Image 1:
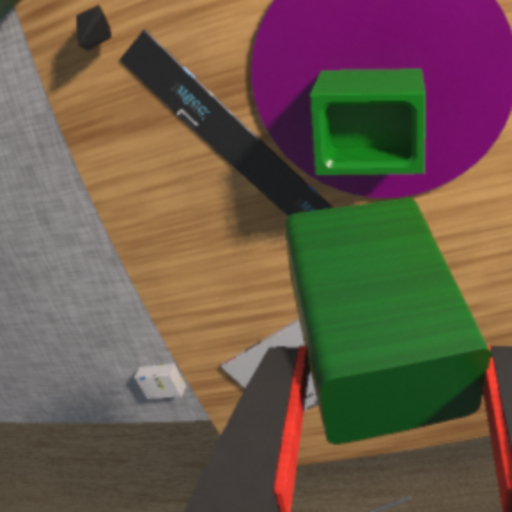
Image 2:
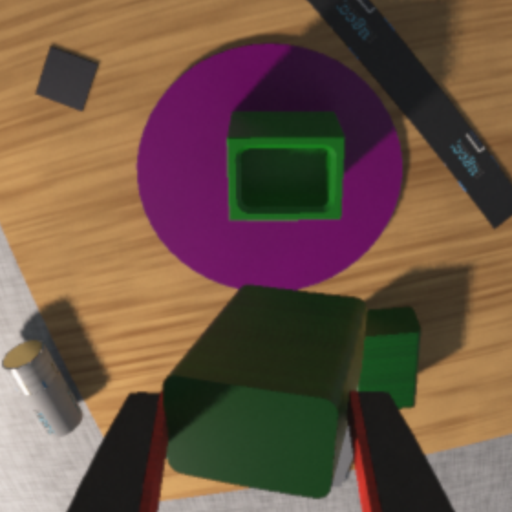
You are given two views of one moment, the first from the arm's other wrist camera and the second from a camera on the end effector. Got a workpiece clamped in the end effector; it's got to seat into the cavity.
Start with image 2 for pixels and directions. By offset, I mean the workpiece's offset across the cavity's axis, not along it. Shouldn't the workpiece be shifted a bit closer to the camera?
Yes
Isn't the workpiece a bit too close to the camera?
No
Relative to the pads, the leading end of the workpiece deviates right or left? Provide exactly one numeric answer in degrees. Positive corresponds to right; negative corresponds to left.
15
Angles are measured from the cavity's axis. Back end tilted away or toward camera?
toward
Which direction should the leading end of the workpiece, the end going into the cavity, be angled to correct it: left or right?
left
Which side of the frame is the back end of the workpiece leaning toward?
Left
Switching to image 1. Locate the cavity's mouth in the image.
(368, 135)
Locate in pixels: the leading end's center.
(352, 242)
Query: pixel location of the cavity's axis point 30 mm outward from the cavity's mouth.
(364, 165)
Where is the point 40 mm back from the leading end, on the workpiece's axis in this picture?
(394, 365)
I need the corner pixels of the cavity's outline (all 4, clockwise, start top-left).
(323, 106), (412, 105), (412, 163), (326, 164)
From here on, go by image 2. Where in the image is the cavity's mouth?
(285, 179)
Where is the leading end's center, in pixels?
(299, 332)
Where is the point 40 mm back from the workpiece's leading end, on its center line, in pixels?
(259, 414)
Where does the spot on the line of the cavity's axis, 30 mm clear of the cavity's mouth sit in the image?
(289, 211)
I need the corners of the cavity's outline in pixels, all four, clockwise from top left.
(240, 150), (331, 149), (329, 208), (241, 209)
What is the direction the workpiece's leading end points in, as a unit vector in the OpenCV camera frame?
[0.21, -0.30, 0.93]
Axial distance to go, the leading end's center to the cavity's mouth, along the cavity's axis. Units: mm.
92.0 mm
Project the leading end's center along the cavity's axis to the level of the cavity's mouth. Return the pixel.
(286, 194)
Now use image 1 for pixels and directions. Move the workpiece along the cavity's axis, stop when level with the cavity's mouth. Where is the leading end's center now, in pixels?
(367, 121)
